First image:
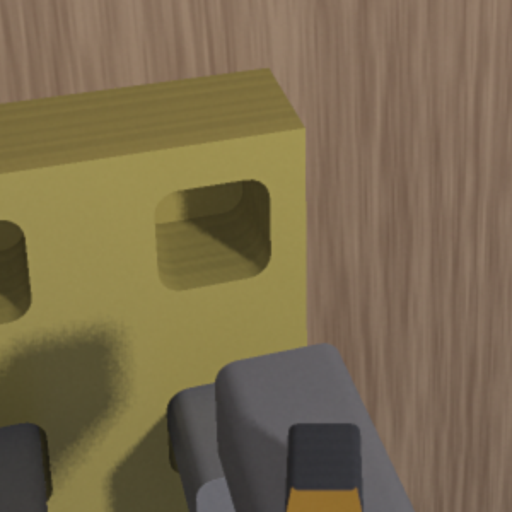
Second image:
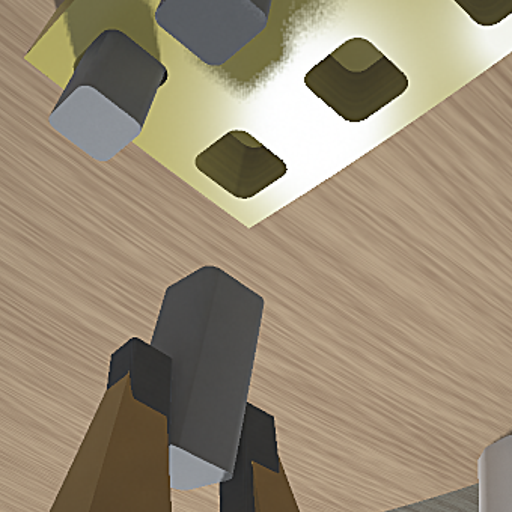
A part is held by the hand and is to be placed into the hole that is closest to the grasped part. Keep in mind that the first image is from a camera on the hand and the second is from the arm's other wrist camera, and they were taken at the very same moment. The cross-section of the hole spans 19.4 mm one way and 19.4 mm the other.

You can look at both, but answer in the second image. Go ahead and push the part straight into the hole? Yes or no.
Yes. It's lined up and straight, so push it straight in.
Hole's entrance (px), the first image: [214, 235]
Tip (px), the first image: [278, 403]
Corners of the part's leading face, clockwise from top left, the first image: [213, 364], [339, 339], [339, 439], [218, 467]
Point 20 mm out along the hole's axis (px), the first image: [242, 308]
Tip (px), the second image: [214, 297]
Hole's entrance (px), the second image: [240, 165]
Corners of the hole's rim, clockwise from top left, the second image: [188, 162], [238, 124], [294, 168], [243, 203]
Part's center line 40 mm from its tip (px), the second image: [174, 462]
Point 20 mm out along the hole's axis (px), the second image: [227, 222]
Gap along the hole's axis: 41.9 mm
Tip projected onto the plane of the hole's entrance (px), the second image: [243, 167]
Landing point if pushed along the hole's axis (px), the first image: [212, 231]

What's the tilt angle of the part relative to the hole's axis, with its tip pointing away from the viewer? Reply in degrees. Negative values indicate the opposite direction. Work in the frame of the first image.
-0.1
